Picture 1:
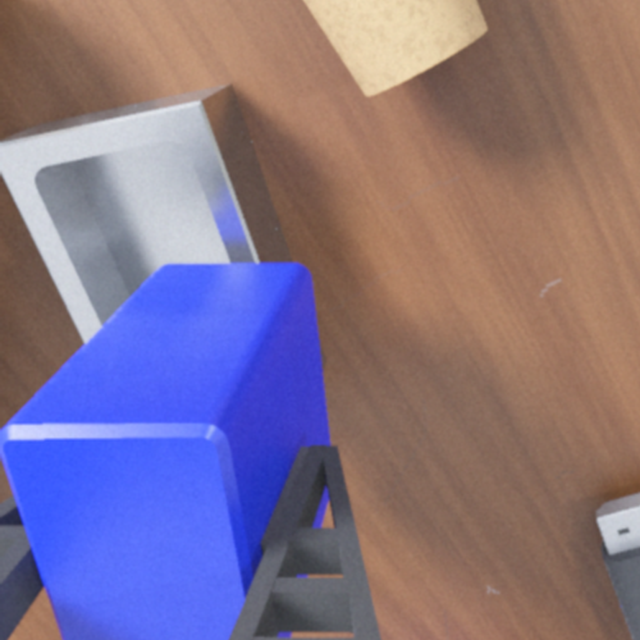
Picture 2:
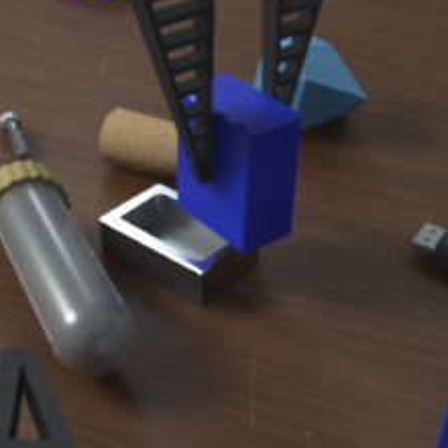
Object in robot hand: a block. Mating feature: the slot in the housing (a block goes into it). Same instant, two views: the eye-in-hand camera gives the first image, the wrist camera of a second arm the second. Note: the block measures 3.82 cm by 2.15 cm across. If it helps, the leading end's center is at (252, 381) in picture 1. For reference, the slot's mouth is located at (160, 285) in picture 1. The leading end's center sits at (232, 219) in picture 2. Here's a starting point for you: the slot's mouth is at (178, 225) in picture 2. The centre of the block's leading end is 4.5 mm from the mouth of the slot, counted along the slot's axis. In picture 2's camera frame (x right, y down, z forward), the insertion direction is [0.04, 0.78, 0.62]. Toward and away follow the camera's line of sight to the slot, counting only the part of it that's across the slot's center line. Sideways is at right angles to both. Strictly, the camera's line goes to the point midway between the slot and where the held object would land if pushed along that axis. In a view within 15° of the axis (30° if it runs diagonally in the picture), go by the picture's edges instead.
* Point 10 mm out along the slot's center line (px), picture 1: (134, 312)
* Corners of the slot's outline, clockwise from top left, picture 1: (27, 169), (182, 137), (277, 386), (141, 411)
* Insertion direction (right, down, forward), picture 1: [-0.01, -0.48, 0.88]
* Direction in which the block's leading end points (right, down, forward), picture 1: [-0.04, -0.47, 0.88]
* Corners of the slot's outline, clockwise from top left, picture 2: (115, 217), (159, 191), (243, 232), (200, 262)
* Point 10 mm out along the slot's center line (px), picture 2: (178, 200)
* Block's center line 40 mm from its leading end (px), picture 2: (237, 114)
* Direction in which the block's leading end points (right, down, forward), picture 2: [0.02, 0.79, 0.61]
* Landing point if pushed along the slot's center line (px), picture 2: (232, 230)
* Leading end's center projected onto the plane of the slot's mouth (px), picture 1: (260, 368)
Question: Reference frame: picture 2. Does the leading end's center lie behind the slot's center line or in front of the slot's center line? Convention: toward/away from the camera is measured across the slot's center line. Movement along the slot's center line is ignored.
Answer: In front
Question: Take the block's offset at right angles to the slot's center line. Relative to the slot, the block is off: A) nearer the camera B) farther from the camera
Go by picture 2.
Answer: A
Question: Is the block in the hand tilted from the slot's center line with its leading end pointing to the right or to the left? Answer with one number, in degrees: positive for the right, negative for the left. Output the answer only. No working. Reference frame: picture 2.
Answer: -1
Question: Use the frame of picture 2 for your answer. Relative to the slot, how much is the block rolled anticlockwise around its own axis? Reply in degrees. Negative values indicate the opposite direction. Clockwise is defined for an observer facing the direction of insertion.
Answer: -12
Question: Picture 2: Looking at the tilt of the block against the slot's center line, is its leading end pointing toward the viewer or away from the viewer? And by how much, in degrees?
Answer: Toward, 1 degree
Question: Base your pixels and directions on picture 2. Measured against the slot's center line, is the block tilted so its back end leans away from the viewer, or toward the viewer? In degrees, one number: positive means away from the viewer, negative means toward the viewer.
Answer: 1
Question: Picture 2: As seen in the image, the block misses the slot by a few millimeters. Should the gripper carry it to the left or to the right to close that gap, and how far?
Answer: To the left, 18 mm
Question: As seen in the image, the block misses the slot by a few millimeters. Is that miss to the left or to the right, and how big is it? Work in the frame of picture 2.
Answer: To the right, 18 mm
